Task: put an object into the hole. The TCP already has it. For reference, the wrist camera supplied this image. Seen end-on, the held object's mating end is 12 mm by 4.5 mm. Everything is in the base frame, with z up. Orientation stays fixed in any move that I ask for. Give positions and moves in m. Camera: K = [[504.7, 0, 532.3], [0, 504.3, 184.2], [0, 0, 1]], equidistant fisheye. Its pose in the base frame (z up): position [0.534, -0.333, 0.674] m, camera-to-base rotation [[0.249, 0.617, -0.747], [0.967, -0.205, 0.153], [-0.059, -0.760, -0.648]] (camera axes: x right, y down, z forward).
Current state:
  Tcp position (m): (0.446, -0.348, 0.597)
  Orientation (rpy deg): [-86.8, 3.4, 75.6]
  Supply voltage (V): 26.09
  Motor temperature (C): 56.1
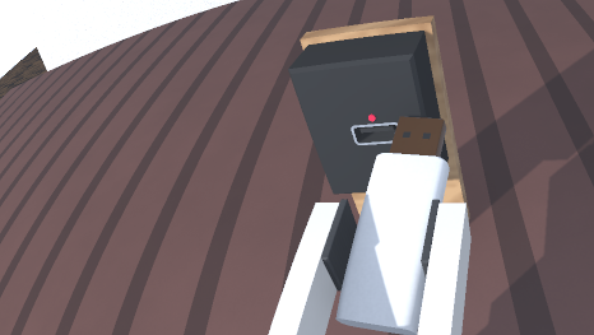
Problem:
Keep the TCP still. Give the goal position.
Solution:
(0.446, -0.348, 0.597)

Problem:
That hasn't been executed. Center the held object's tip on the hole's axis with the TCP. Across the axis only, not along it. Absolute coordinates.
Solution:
(0.442, -0.362, 0.593)
